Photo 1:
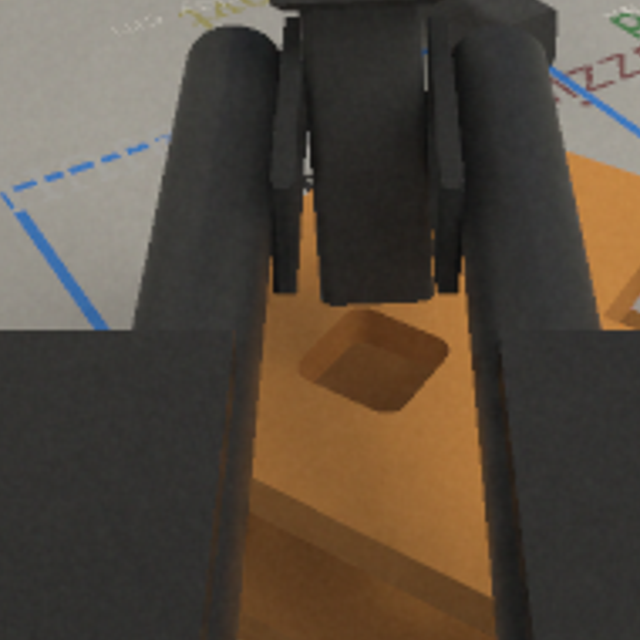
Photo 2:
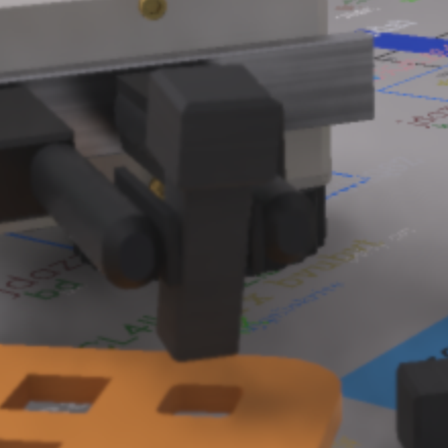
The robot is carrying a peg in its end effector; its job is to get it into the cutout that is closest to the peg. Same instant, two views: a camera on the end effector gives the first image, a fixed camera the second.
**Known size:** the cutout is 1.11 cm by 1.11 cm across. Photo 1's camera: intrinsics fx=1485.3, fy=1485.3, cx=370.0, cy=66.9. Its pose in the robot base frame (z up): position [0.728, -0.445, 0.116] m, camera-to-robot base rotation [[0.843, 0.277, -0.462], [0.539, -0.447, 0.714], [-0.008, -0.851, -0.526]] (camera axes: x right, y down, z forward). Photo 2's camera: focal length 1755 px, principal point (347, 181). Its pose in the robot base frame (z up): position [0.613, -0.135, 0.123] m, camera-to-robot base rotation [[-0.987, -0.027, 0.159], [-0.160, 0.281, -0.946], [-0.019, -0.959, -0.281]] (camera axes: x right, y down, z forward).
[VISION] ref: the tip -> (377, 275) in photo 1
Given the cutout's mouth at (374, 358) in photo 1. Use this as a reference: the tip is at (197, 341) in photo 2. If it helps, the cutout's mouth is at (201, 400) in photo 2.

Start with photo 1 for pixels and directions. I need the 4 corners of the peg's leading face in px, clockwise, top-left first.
(323, 252), (431, 246), (435, 301), (320, 306)
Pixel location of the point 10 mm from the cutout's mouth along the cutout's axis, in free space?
(373, 272)
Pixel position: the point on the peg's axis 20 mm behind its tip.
(364, 64)
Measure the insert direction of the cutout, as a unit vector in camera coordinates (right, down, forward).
[0.01, 0.85, 0.53]
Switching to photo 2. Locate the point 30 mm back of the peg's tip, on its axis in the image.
(210, 147)
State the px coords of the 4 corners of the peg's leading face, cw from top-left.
(153, 328), (218, 320), (241, 354), (174, 363)
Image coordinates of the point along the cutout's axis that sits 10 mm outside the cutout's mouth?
(198, 334)
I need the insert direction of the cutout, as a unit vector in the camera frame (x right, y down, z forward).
[0.02, 0.96, 0.28]
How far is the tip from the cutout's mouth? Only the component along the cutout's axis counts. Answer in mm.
9.2 mm
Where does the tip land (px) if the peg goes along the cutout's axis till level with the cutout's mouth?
(199, 401)
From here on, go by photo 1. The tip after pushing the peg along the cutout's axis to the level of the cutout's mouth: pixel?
(378, 354)
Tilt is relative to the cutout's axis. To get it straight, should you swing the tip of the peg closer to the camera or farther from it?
farther
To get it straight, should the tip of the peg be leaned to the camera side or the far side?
Lean it 11° to the far side.
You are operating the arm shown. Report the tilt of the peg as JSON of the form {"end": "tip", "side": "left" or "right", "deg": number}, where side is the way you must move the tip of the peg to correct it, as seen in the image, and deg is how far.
{"end": "tip", "side": "left", "deg": 3}
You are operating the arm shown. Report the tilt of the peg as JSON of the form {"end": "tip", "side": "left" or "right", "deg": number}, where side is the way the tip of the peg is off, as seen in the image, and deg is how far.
{"end": "tip", "side": "right", "deg": 3}
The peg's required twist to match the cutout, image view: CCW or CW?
CW
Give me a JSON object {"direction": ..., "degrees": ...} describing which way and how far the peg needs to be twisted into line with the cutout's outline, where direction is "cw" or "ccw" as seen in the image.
{"direction": "cw", "degrees": 33}
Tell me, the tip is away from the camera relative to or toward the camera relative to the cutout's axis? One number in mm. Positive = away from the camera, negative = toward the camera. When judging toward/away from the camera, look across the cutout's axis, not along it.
0.6
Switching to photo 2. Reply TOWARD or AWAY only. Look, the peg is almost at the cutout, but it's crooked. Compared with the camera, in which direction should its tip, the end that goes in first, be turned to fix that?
TOWARD
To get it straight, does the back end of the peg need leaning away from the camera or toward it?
Away from the camera
